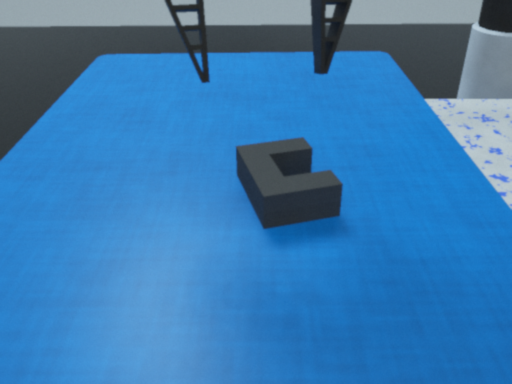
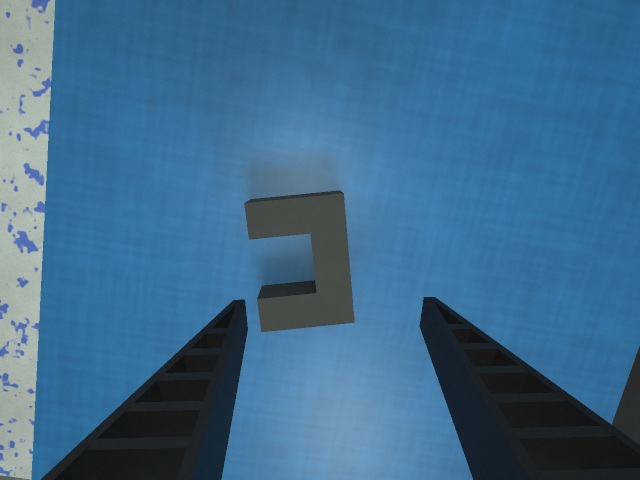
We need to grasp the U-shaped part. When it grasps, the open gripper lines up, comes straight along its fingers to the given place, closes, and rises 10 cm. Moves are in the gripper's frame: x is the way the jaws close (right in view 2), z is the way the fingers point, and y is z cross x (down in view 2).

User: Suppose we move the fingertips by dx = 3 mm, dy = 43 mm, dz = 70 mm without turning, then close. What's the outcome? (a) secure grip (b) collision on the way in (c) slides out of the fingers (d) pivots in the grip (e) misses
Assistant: b
